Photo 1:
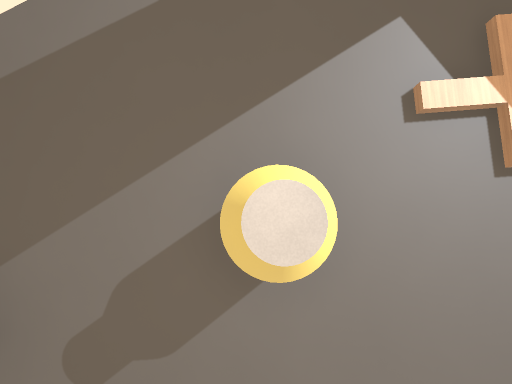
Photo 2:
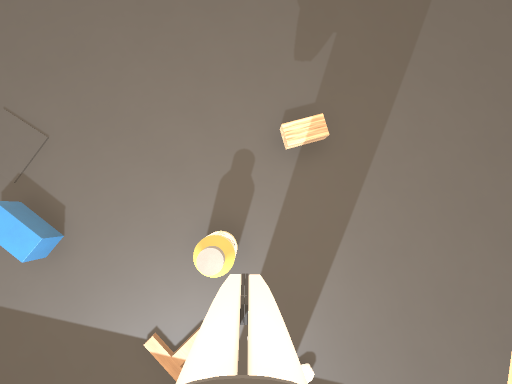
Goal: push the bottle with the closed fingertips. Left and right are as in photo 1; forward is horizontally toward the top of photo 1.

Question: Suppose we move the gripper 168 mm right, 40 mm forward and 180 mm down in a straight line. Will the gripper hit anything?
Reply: No.
